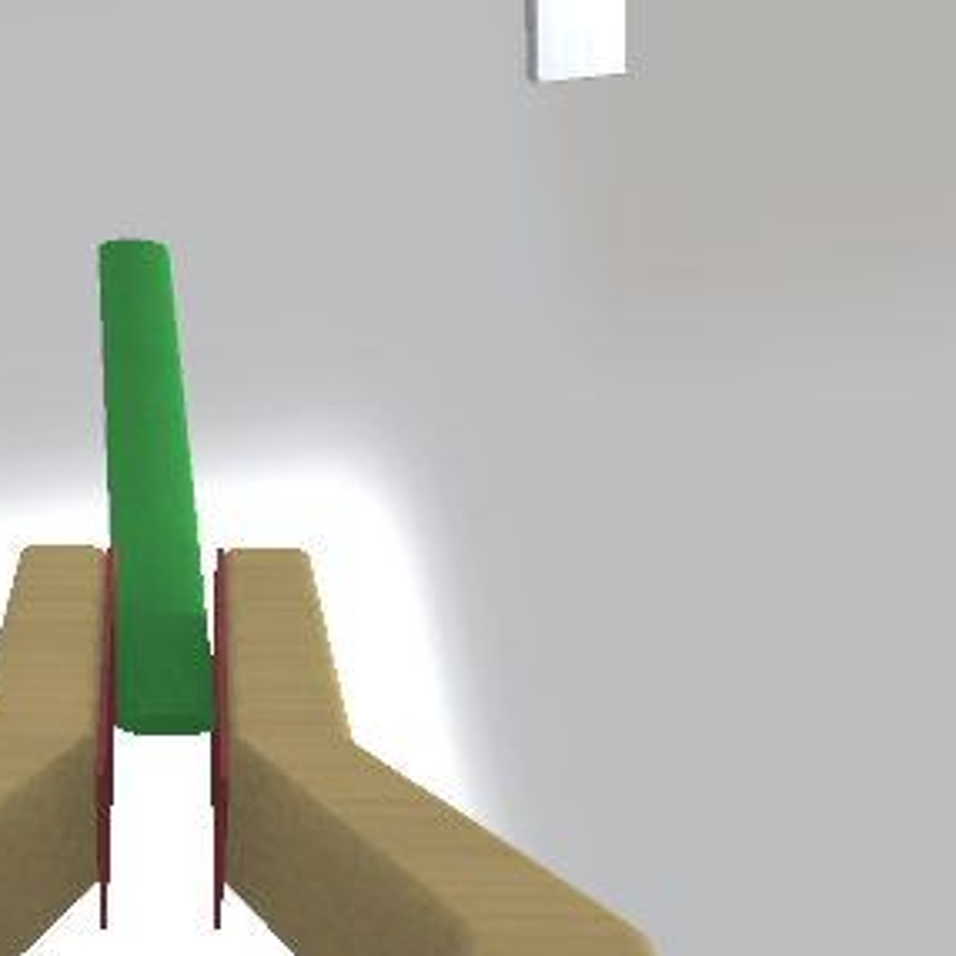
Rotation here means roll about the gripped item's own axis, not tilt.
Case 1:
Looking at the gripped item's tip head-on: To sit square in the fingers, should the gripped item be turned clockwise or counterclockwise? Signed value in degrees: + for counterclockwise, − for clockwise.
-5.3

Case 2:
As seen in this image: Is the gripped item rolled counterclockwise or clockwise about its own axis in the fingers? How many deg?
clockwise, 5.3°
